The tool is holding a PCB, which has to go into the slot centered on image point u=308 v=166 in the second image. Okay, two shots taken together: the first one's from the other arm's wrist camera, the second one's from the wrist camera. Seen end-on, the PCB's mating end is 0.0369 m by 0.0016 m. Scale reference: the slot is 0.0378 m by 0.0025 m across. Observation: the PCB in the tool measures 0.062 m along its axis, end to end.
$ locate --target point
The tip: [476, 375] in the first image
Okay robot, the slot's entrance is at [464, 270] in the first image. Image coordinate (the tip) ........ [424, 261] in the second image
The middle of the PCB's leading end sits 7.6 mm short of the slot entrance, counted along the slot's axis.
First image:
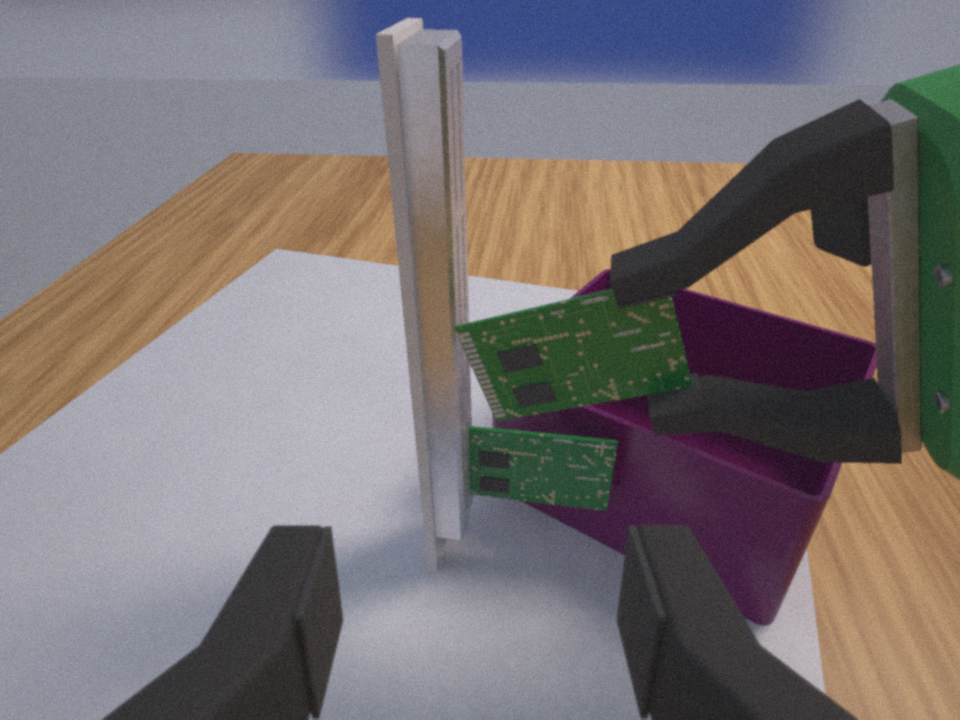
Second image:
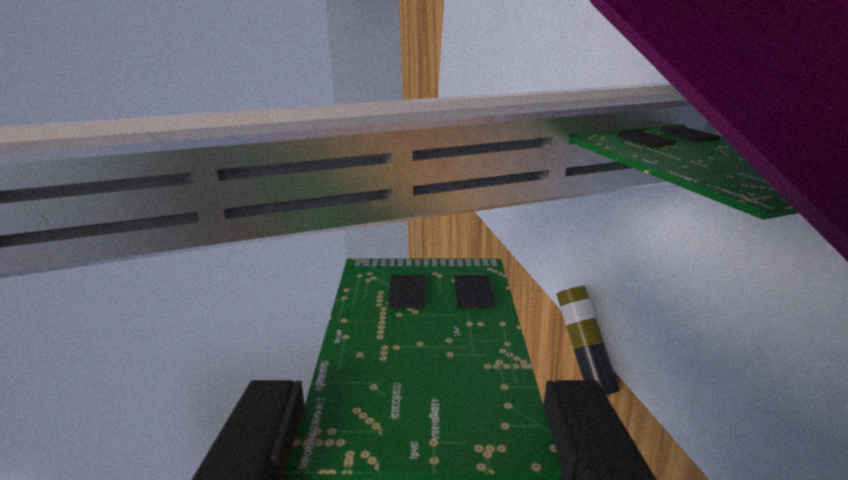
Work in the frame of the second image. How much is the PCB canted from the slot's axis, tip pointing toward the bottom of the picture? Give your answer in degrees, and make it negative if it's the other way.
-1
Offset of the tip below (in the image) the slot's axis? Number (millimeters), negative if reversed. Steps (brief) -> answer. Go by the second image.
Tip at [424, 261], slot at [308, 166]
Gap along the axis ≈ 7.6 mm
Pushed straight in, it lands at [413, 248]
Its miss has a component of 94.8 px toward the bottom of the picture
Scale that way ≈ 3.97 px/mm
Offset = 94.8 / 3.97 = 23.9 mm
=> 23.9
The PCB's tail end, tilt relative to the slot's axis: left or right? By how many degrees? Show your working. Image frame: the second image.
Tip at [424, 261]
50 mm back along its center line: [424, 410]
If it were straight, that would be at [532, 393]
The difference has a component of 102.8 px left
At about 5.97 px/mm, that's 102.8 / 5.97 = 17.2 mm
Its tail end leans asin(17.2 / 50) = 20° that way, so its tip points right
=> 20° left
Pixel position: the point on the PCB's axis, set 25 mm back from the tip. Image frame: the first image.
[552, 359]
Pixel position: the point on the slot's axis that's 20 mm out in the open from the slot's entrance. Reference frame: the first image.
[525, 274]
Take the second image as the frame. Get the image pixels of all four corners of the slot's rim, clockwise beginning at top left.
[216, 169], [391, 152], [391, 163], [218, 181]
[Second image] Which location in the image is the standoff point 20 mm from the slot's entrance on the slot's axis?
[326, 195]
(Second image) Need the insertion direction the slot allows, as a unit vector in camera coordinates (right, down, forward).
[-0.34, -0.39, 0.85]
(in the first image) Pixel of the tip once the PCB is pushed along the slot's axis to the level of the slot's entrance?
[452, 373]
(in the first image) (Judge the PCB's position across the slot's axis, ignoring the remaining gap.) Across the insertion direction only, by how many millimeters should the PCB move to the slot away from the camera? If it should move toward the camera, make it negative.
+7.5 mm
